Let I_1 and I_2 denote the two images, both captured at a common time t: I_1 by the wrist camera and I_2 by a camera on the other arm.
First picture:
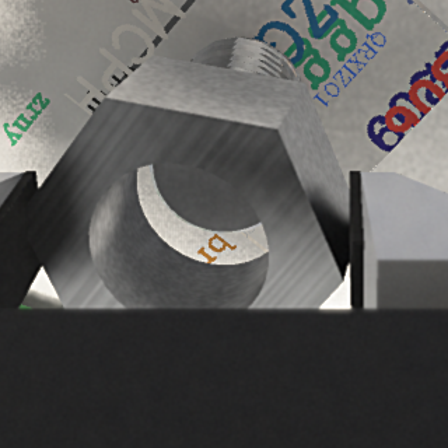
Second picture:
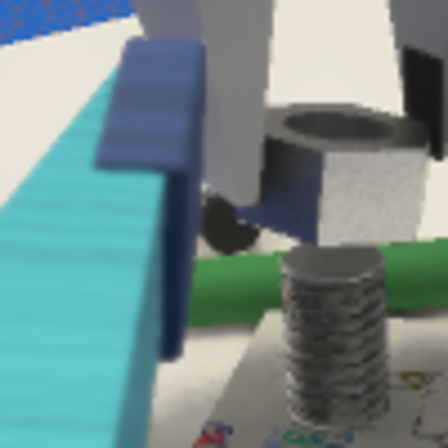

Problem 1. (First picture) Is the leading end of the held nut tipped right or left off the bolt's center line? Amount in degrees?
right, 8°
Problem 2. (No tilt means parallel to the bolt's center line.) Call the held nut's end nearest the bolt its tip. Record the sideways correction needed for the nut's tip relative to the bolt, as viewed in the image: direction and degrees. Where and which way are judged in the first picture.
Left, 8°
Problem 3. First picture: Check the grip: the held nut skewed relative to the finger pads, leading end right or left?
right
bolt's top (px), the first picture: (222, 168)
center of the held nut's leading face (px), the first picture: (215, 191)
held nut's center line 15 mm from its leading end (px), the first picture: (183, 242)
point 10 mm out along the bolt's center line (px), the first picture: (214, 198)
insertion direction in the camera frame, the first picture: [0.00, -0.39, 0.92]
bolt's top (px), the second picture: (332, 256)
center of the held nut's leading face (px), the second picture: (331, 216)
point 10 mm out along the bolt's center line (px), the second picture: (330, 205)
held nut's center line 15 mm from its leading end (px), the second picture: (338, 137)
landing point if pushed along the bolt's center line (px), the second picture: (332, 256)
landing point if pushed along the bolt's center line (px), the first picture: (222, 168)
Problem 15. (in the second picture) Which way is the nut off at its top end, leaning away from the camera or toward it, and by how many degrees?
Away from the camera, 4°
